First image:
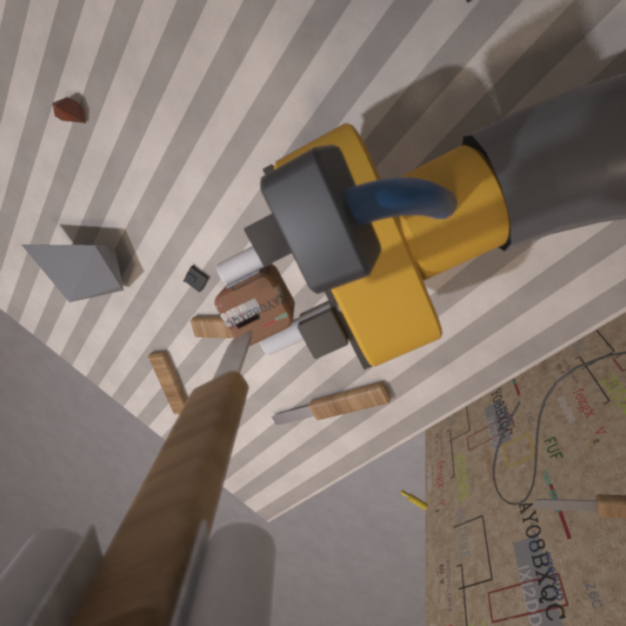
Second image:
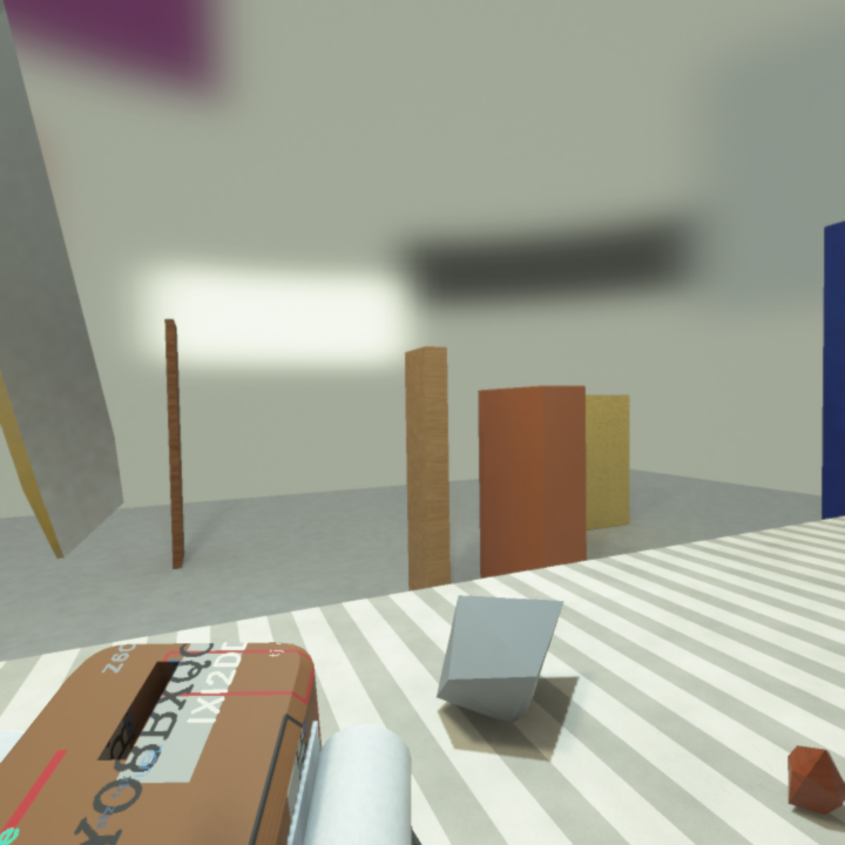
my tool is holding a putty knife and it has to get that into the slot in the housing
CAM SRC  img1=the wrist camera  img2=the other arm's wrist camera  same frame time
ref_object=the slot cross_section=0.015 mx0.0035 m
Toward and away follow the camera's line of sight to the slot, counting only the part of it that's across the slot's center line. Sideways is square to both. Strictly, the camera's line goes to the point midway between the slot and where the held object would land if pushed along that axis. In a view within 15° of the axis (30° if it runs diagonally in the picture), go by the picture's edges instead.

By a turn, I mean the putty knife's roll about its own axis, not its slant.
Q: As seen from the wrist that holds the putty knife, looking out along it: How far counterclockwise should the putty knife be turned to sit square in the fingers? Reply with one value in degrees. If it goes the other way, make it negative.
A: -27
